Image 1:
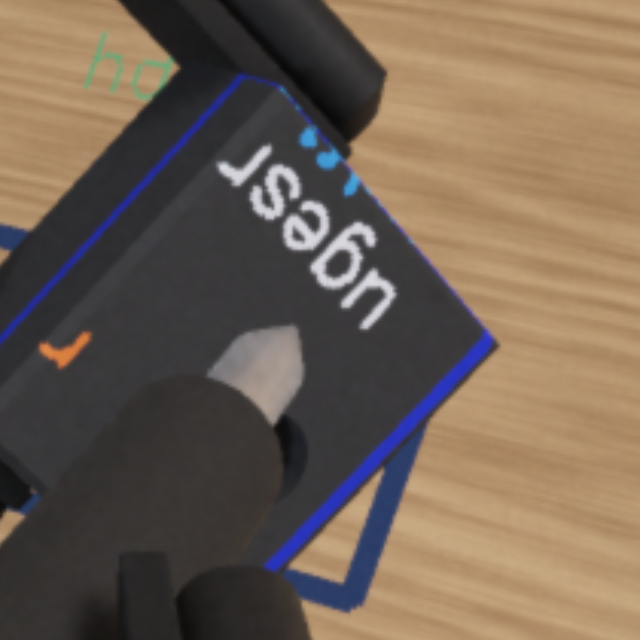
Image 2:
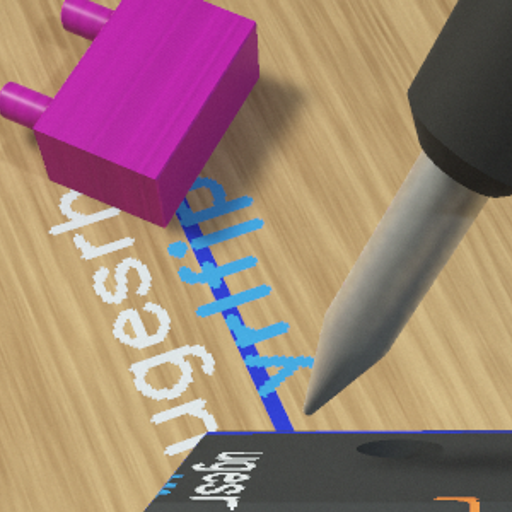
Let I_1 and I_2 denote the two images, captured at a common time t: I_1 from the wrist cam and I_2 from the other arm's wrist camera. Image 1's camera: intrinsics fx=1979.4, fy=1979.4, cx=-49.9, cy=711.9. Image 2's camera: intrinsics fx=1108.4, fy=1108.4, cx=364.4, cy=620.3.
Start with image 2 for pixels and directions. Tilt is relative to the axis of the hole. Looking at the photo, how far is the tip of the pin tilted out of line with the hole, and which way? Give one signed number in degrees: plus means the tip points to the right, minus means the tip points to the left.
-29°
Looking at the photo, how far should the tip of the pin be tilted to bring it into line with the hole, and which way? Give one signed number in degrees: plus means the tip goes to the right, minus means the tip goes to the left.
29°
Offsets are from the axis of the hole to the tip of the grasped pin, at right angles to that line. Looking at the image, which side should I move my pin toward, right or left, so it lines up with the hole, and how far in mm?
Right, 7.6 mm
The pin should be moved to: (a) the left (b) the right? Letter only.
b
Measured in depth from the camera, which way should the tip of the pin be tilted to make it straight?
Toward the camera
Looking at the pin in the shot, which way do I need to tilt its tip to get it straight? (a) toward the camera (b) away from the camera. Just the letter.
a
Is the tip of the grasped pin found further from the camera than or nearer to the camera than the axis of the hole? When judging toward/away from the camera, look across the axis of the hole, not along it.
nearer
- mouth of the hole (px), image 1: (260, 460)
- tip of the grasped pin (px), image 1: (292, 330)
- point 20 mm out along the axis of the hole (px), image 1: (386, 549)
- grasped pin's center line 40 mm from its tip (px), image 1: (112, 570)
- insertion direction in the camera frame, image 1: [-0.27, -0.40, 0.88]
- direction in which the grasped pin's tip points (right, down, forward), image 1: [0.38, -0.47, 0.80]
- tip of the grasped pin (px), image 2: (307, 412)
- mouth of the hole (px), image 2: (400, 448)
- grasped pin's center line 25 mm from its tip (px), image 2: (484, 128)
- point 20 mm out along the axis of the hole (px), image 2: (400, 199)
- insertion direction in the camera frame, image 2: [0.01, 0.93, 0.36]
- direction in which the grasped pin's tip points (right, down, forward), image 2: [-0.49, 0.60, 0.63]
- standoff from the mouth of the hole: 4.6 mm
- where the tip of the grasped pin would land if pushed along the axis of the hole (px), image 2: (308, 469)
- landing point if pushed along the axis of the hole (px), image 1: (265, 316)
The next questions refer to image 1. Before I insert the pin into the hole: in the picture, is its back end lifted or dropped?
Dropped
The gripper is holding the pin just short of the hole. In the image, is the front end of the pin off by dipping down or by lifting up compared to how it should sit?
up
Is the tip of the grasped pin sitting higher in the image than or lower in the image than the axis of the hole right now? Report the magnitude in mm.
higher, 10.7 mm
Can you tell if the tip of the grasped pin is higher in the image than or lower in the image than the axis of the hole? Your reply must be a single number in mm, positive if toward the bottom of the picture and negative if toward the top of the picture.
-10.7
